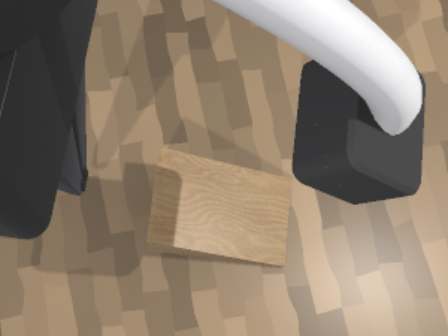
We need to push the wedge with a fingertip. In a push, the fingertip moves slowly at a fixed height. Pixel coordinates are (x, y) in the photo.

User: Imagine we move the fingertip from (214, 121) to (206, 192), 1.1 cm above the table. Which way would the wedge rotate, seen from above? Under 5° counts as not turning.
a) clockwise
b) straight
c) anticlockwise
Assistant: b
